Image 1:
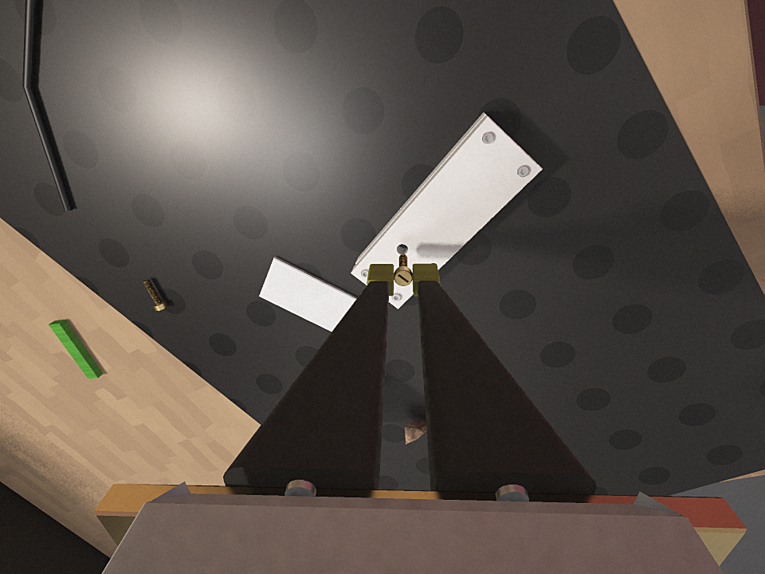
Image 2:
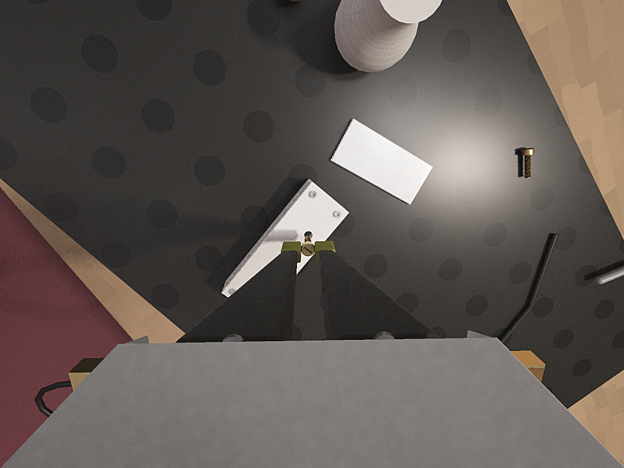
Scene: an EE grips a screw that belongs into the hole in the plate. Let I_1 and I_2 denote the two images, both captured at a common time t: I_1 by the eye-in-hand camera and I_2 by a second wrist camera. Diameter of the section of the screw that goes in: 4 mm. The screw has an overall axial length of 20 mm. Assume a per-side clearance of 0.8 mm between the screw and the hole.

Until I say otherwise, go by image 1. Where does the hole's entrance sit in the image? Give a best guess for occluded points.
(402,249)
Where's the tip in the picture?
(403,257)
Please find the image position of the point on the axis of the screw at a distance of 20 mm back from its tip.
(403,278)
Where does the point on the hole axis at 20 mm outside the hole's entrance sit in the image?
(397,268)
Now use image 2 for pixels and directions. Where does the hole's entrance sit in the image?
(308,235)
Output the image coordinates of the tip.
(307,239)
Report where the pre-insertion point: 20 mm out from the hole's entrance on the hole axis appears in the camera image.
(311,245)
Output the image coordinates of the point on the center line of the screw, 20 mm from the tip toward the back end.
(308,250)
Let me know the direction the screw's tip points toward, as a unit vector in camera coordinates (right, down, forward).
[-0.02, -0.28, 0.96]
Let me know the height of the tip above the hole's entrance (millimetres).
8.9 mm
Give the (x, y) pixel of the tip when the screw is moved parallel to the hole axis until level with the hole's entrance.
(306,235)
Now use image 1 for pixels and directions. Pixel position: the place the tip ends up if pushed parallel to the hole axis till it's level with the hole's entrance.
(404,249)
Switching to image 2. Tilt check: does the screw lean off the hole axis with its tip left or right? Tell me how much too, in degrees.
right, 5°
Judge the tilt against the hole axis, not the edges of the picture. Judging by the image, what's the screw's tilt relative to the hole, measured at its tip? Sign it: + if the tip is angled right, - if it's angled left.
5°
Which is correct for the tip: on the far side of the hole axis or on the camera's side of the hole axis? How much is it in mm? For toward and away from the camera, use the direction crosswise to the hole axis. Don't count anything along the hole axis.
camera's side, 0.5 mm
